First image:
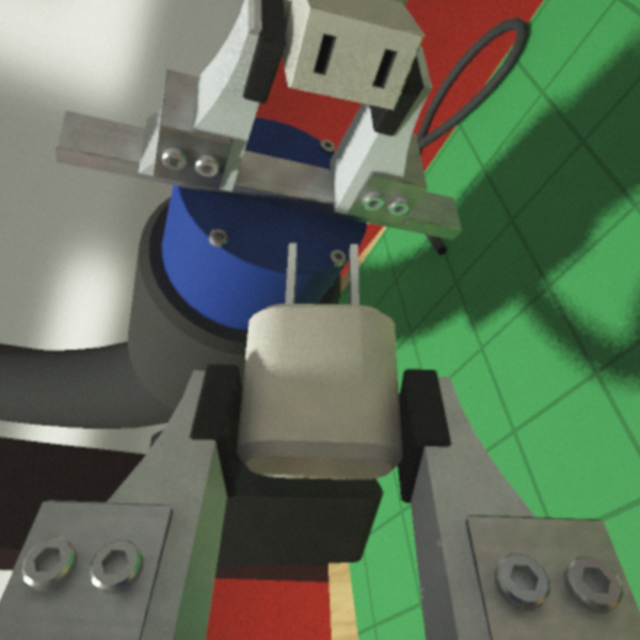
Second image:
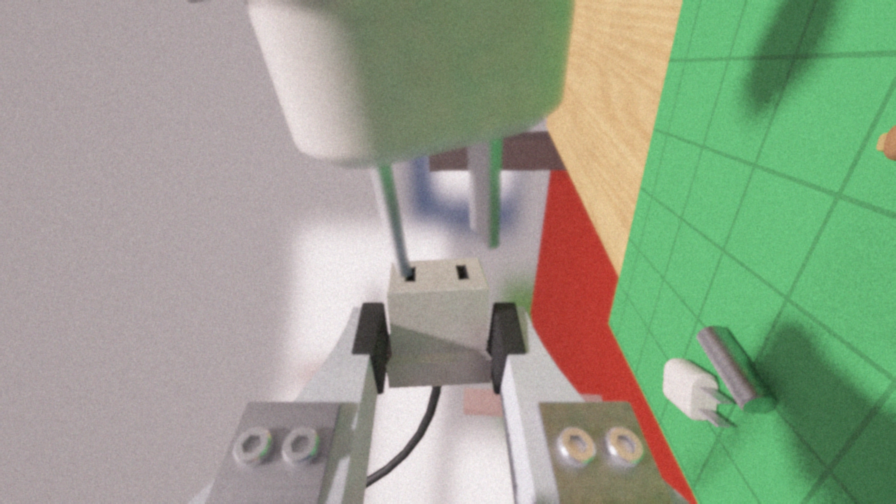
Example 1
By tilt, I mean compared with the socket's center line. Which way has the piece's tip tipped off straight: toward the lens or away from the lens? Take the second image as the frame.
Away from the lens, by 13.3°.
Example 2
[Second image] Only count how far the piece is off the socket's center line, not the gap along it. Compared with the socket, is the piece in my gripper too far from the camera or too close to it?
It's too close to the camera.
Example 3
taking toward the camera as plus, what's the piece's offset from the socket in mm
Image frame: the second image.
+31.4 mm
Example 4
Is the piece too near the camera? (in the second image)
Yes
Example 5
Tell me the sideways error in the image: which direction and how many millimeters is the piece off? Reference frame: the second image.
Right, 1.3 mm
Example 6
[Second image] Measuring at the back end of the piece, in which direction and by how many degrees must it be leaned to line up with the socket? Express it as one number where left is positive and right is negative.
-4.3°
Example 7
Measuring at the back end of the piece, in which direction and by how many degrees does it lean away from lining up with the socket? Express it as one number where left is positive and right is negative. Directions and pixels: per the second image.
+4.3°
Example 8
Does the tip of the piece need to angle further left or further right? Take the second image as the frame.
Further left
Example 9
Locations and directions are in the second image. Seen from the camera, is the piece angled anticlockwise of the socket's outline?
Yes
